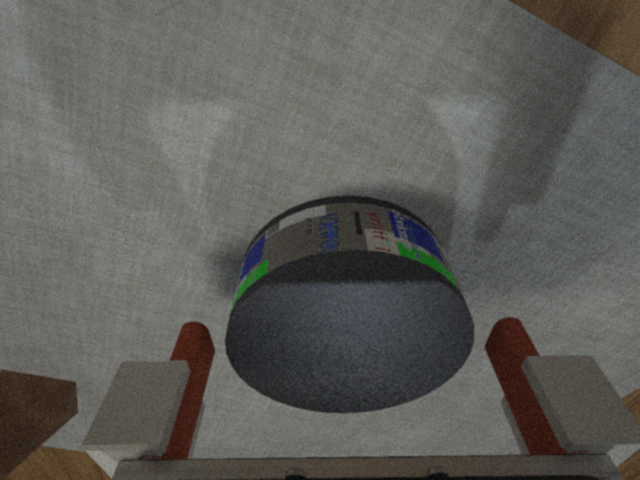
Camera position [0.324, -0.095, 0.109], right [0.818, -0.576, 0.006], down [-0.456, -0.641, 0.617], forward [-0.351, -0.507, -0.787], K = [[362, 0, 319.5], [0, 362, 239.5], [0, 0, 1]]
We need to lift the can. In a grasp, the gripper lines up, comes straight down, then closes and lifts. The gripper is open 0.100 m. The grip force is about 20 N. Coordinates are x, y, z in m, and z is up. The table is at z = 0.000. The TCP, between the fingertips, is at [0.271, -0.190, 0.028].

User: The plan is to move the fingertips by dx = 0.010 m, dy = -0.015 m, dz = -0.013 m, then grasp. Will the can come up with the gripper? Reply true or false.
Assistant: false
